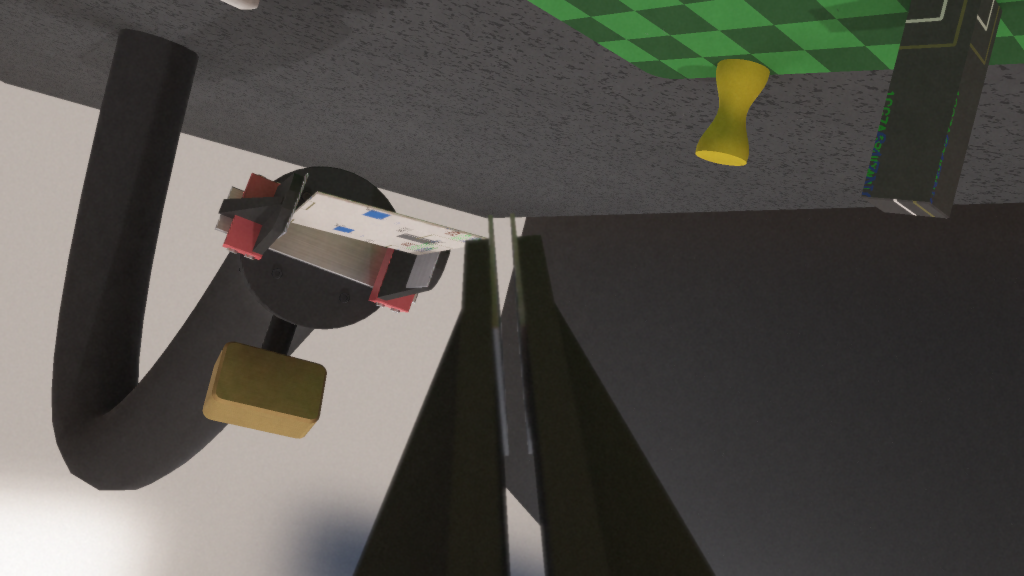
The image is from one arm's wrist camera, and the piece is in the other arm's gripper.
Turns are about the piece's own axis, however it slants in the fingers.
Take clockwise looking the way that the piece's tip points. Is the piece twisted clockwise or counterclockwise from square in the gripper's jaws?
Clockwise
